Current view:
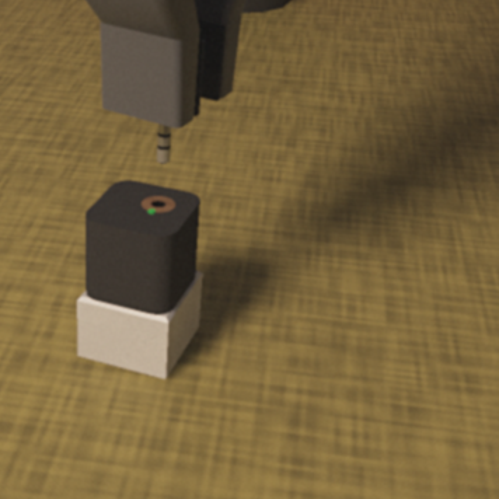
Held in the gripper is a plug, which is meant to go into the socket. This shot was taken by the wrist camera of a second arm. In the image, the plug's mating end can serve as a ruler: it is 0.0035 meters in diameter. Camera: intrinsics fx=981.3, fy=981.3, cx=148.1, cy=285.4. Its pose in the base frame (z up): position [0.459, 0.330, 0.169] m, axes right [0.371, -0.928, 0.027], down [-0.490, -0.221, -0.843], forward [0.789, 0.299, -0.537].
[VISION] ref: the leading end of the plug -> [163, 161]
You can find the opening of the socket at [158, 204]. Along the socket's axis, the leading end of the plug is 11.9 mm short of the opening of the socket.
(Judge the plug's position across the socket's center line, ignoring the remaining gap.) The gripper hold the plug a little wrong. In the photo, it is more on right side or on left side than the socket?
Right side

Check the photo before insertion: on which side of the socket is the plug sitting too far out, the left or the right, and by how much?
The right, 1 mm

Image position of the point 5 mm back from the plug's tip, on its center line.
[164, 144]

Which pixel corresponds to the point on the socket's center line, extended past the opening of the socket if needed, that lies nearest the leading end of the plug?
[159, 164]

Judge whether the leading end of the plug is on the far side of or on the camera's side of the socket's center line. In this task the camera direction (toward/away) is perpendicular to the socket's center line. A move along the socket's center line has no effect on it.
Far side

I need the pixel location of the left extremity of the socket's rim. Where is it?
[150, 203]

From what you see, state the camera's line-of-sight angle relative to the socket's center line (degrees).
62.3°

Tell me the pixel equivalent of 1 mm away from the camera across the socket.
1.7

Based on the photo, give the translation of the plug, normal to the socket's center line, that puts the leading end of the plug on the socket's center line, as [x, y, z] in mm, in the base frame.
[-1.6, 0.3, 0.0]

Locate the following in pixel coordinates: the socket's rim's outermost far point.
[158, 200]

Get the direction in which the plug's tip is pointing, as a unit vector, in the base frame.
[0.00, 0.00, -1.00]

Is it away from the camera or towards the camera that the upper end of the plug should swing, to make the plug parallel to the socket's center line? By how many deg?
0.0°

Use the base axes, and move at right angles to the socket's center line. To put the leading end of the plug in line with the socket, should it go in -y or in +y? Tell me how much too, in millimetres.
0 mm
